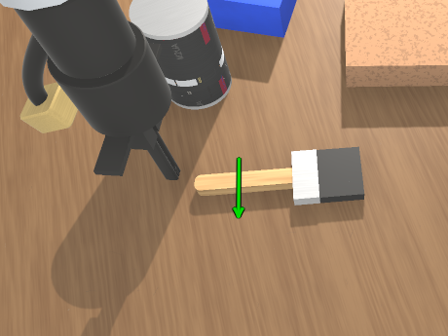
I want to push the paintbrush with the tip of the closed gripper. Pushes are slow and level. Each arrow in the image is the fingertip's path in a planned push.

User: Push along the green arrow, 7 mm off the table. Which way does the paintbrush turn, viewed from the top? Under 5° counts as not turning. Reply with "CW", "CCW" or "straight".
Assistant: CCW
